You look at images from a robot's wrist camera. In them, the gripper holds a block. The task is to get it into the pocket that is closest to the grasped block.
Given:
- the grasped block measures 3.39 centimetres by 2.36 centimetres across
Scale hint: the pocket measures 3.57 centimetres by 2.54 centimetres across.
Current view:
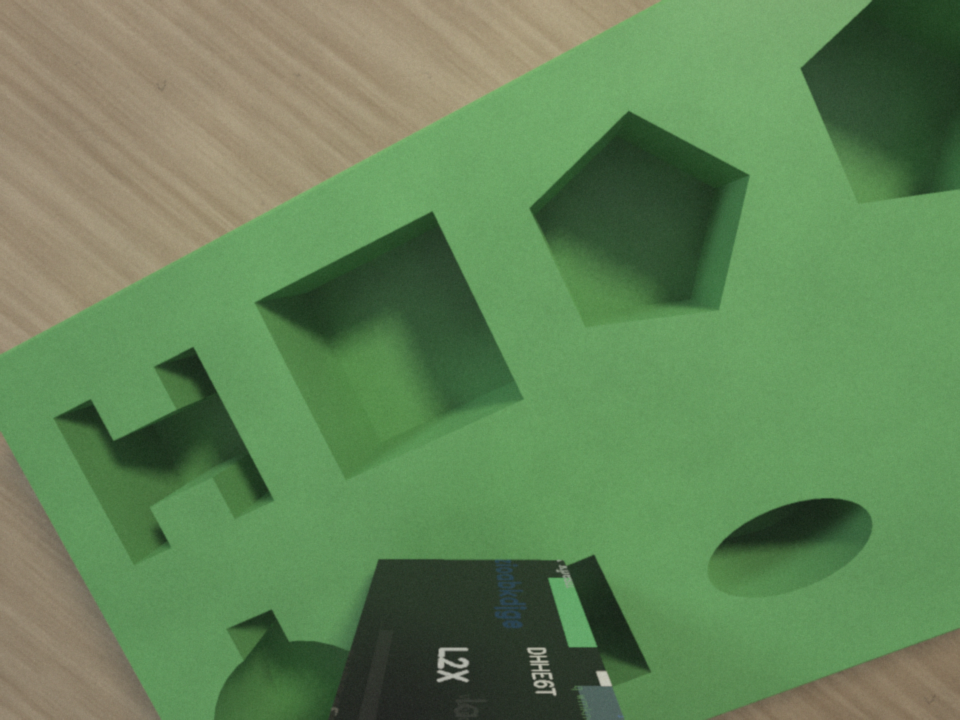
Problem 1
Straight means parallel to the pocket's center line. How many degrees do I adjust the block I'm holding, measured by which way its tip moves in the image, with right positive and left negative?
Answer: 7°
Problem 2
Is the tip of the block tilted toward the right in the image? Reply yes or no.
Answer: no
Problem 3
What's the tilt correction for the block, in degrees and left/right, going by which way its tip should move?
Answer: 7° right
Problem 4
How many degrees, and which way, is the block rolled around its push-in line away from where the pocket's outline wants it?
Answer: 27° clockwise.
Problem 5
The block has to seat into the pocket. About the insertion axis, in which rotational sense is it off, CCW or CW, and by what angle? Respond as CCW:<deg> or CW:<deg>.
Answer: CW:27
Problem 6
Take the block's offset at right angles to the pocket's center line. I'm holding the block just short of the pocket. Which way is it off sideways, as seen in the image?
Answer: Left.
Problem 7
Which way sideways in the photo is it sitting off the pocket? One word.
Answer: left
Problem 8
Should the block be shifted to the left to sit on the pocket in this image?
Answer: No
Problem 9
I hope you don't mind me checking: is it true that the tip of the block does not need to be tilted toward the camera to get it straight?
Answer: No
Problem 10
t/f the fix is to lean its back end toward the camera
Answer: false
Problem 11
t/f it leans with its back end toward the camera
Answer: true
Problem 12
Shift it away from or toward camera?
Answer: Away
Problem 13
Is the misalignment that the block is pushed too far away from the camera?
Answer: No
